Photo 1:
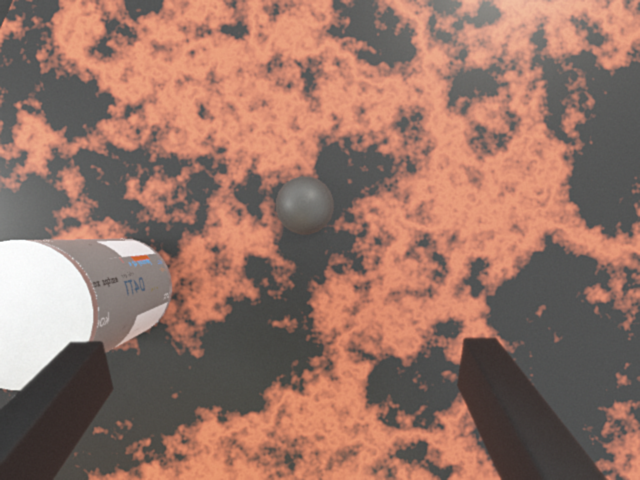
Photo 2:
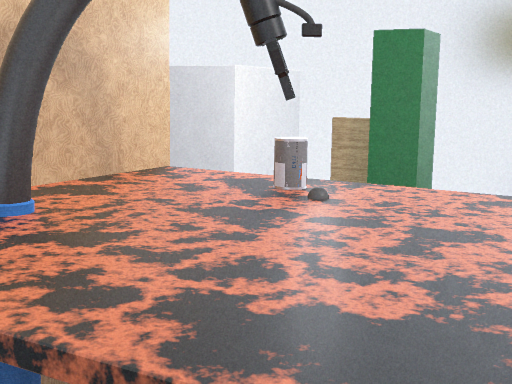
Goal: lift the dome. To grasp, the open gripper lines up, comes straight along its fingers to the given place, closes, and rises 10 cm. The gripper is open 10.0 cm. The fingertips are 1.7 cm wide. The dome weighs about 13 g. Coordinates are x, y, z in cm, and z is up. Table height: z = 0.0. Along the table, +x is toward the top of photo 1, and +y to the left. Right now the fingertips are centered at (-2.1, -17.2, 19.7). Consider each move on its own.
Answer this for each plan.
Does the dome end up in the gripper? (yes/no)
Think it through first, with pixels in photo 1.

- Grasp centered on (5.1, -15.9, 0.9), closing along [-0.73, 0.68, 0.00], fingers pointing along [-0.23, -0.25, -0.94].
Open fingertips: (240, 237) and (332, 138)
Their height above the table: 0.9 cm
Way in: clear.
The fingers overlap it by 0.7 cm from their tips.
They meet a corner or a slope.
That's too steep for friction to hold.
Answer: no

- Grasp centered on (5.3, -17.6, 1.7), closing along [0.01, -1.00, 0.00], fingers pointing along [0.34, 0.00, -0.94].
Open fingertips: (240, 183) and (379, 182)
Their height above the table: 1.7 cm
Way in: clear.
The fingers overlap it by 0.8 cm from their tips.
They meet a corner or a slope.
That's too steep for friction to hold.
Answer: no
